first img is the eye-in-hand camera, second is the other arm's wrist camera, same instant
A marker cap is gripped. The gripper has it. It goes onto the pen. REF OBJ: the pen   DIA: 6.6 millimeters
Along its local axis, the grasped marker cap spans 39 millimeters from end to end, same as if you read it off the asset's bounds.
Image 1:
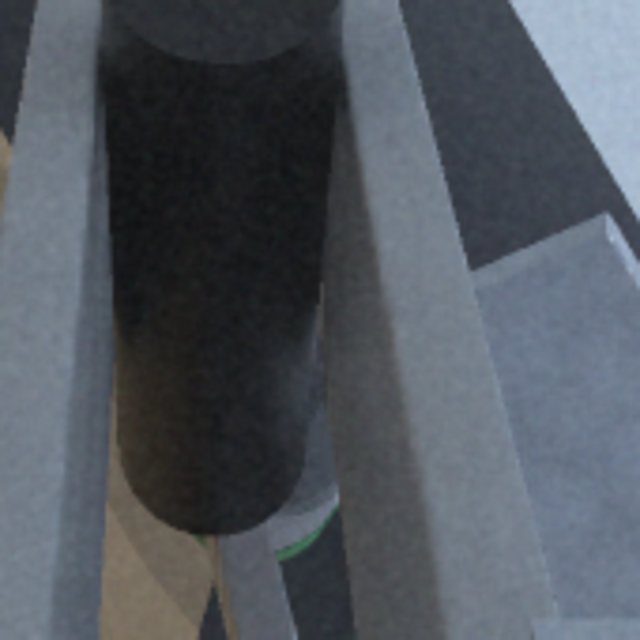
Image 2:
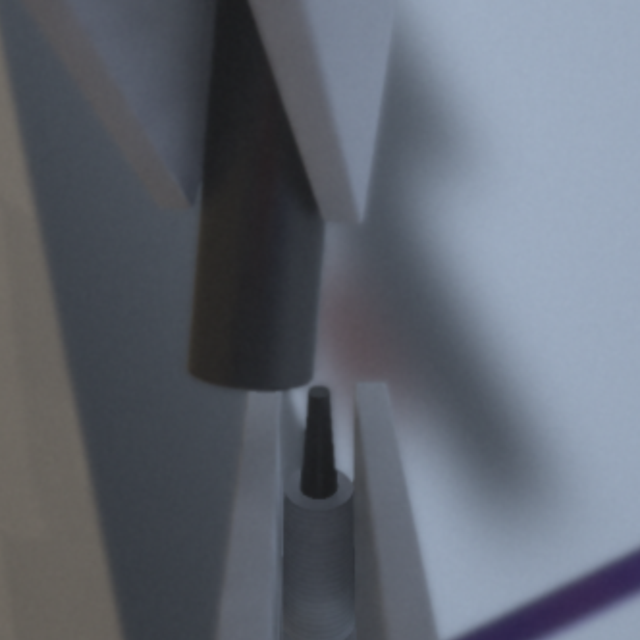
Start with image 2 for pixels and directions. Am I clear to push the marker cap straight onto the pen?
Not yet. Swing the marker cap's tail end 5° left and 19° toward the camera, pivoting on its leading end. Move the marker cap 5.4 mm right and 4.6 mm away from the camera. Then slide it straight on.
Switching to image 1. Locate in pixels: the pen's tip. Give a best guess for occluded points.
[282, 333]
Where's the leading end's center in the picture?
[211, 441]
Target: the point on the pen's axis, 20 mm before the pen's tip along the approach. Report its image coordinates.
[299, 260]
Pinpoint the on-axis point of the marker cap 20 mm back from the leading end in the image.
[216, 228]
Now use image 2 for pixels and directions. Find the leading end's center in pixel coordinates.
[250, 376]
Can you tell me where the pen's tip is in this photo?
[319, 390]
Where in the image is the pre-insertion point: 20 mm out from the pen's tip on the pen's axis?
[319, 162]
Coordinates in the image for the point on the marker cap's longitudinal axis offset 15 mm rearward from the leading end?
[266, 180]
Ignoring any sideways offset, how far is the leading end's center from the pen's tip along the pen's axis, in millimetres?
4.4 mm
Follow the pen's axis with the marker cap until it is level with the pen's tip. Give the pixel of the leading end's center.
[251, 425]
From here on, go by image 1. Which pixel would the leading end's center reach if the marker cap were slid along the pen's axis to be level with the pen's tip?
[211, 451]
